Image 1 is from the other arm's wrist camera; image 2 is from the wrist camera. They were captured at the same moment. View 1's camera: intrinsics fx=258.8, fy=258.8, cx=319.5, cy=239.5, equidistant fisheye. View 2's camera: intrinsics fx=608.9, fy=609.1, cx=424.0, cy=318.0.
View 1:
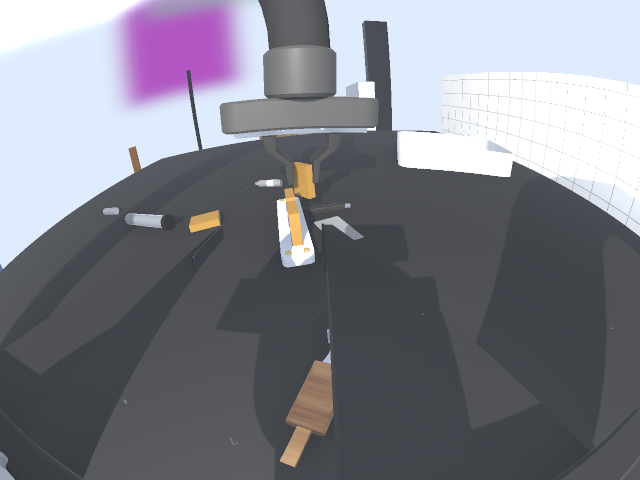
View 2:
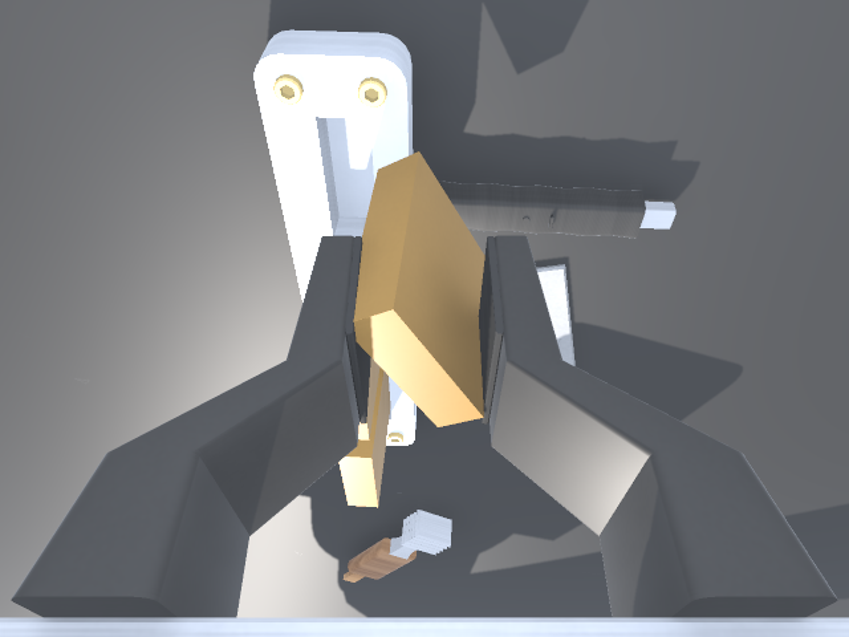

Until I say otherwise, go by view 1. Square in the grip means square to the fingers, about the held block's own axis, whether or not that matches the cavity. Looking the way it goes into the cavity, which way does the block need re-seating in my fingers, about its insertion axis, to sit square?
Clockwise
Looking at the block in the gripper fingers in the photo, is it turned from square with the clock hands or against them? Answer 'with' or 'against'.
against
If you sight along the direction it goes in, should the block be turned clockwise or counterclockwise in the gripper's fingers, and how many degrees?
Clockwise, 29 degrees
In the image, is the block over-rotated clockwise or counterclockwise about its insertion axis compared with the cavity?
counterclockwise
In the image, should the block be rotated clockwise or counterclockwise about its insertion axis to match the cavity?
clockwise
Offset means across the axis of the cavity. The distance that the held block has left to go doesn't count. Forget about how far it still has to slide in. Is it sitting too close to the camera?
No
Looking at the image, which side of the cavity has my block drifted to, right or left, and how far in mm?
Right, 16.2 mm
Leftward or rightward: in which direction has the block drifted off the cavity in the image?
Rightward
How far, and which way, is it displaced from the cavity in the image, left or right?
16.2 mm right
